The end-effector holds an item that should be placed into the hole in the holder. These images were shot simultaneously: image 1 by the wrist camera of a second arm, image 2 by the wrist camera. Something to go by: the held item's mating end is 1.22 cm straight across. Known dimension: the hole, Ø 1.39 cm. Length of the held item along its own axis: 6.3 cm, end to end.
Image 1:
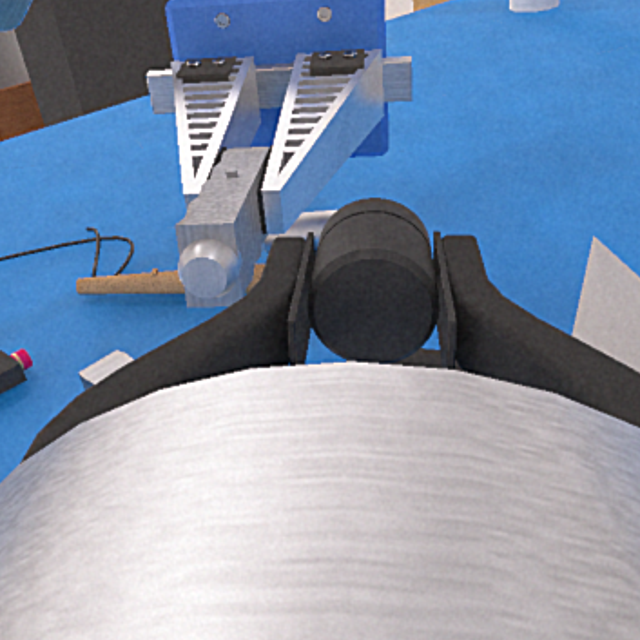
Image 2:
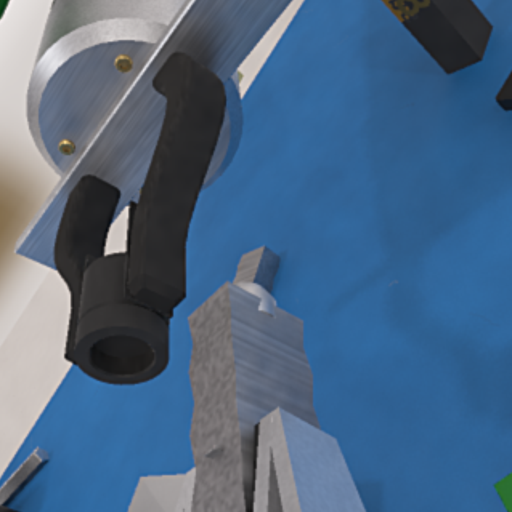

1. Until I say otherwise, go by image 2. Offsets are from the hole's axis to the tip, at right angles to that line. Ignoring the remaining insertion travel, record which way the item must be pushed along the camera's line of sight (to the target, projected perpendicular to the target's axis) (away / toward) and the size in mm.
Away, 23.4 mm

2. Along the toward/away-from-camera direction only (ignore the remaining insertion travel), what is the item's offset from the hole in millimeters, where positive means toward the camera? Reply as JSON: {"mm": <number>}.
{"mm": 23.4}

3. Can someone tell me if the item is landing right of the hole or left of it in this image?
It's landing right of it.
